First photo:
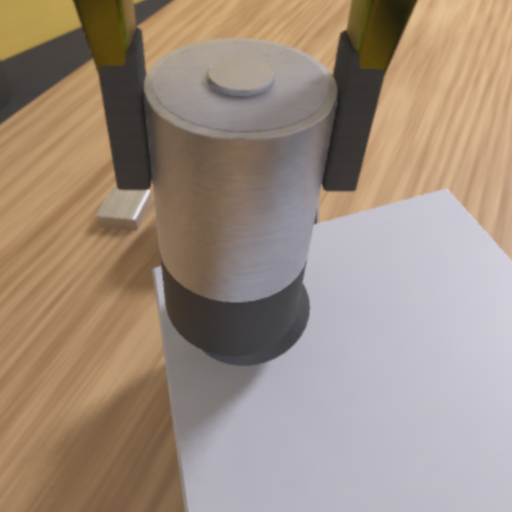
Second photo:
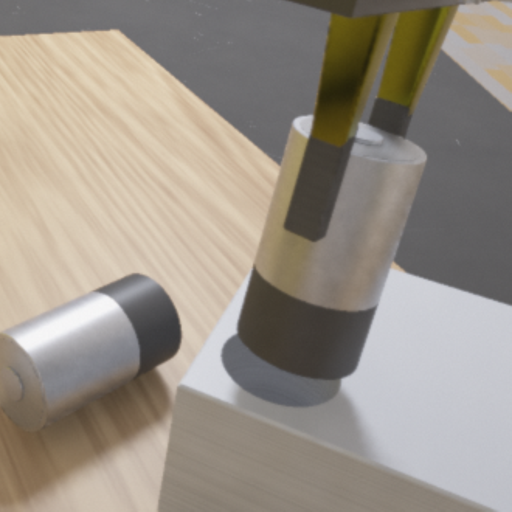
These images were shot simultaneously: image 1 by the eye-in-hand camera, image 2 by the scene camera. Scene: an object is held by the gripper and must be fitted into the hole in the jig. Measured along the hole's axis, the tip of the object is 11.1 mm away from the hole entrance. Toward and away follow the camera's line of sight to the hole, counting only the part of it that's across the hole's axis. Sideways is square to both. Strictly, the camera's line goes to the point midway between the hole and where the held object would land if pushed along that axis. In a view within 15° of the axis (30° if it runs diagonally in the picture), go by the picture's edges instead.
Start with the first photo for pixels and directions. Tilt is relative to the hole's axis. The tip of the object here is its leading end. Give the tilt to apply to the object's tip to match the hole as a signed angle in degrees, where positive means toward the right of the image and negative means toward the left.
+9°
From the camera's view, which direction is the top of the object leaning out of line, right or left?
Right
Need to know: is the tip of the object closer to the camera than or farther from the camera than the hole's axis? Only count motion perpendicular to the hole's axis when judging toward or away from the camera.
closer
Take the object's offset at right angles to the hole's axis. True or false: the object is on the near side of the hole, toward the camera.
True
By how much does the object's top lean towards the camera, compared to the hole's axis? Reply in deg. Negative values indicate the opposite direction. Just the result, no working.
+2
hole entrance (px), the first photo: [246, 305]
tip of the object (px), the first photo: [231, 294]
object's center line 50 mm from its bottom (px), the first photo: [238, 131]
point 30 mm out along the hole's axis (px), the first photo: [231, 229]
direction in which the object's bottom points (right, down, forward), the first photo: [-0.02, 0.78, 0.63]
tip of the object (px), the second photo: [295, 344]
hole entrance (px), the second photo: [280, 365]
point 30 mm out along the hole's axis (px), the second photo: [299, 277]
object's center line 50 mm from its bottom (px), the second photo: [346, 177]
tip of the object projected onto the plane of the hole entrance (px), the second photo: [288, 376]
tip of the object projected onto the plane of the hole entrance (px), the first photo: [237, 319]
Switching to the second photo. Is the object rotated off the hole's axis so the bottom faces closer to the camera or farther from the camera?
closer
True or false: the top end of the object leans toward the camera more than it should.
False
